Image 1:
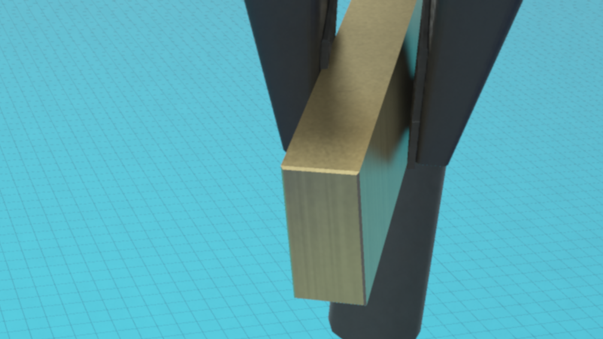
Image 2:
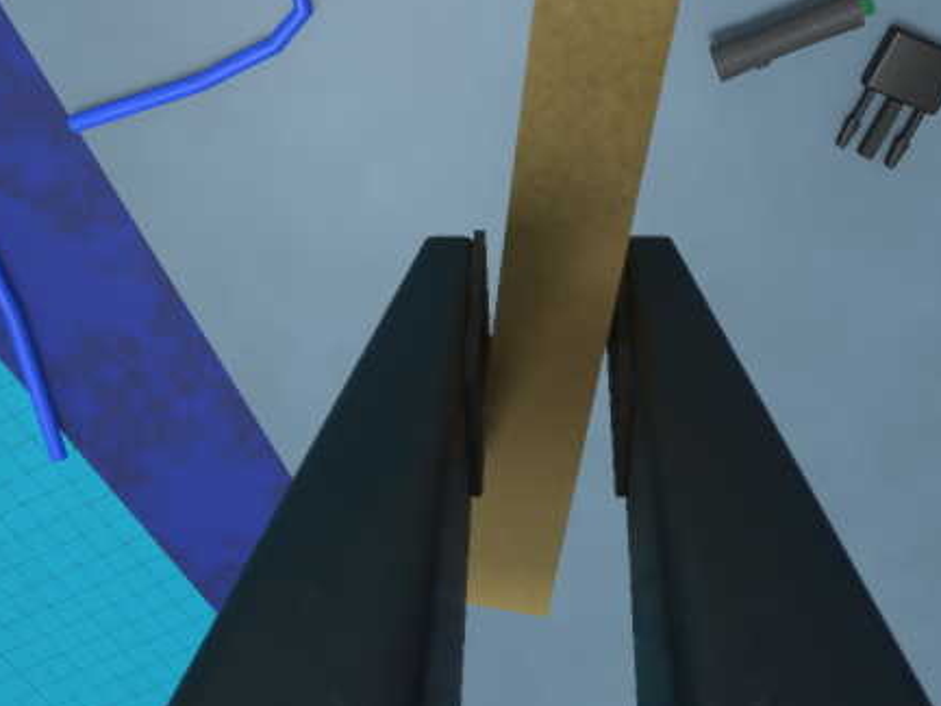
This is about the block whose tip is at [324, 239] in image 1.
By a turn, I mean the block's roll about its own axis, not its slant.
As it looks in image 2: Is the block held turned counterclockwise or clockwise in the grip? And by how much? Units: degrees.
clockwise, 6 degrees
